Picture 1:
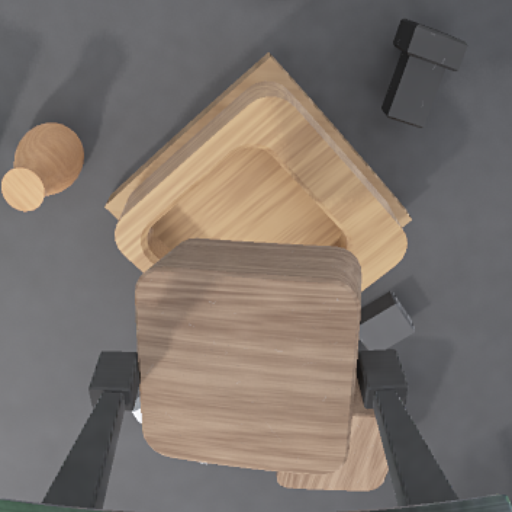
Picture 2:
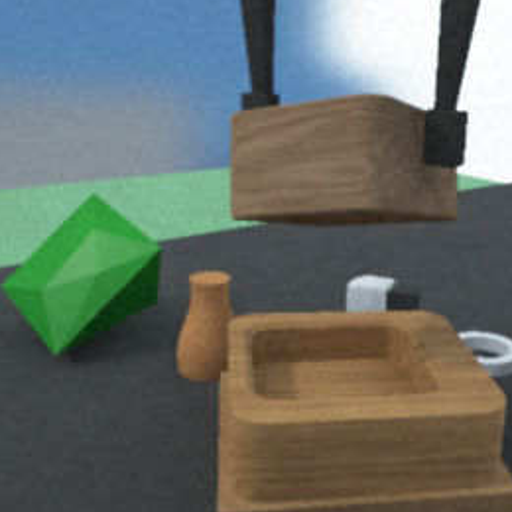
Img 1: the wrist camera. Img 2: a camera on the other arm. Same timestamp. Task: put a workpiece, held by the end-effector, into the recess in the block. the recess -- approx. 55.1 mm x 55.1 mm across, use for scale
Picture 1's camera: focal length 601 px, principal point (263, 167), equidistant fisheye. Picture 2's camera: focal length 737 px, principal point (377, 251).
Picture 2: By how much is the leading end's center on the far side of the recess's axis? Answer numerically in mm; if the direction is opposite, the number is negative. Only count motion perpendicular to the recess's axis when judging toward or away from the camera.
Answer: -5.0
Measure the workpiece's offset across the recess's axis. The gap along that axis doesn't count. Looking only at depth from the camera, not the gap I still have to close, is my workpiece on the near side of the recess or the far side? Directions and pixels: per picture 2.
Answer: It's on the near side.
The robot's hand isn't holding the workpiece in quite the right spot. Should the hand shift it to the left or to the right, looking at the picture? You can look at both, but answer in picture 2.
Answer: It should shift it to the left.
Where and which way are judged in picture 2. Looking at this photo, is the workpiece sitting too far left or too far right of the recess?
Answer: It's sitting too far right.
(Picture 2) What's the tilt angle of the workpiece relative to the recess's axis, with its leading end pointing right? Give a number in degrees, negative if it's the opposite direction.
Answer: 3.0
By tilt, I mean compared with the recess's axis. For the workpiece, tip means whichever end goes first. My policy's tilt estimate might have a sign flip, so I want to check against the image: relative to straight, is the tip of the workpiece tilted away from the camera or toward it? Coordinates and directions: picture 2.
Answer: The tip is tilted toward the camera.
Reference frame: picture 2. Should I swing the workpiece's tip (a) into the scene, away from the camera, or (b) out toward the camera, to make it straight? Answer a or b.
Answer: a
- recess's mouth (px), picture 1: (248, 246)
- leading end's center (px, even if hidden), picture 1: (263, 332)
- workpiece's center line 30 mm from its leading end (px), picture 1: (242, 379)
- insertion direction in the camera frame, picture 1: [-0.04, -0.34, 0.94]
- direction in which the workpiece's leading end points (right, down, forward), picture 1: [0.16, -0.12, 0.98]
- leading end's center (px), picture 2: (348, 220)
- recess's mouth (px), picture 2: (339, 354)
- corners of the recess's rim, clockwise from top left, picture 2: (249, 323), (403, 320), (445, 389), (255, 398)
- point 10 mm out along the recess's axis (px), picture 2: (340, 325)
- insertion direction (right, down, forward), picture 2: [-0.05, 0.96, 0.28]
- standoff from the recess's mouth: 45.6 mm
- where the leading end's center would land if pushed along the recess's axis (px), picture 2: (342, 360)
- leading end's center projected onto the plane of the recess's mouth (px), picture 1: (258, 255)
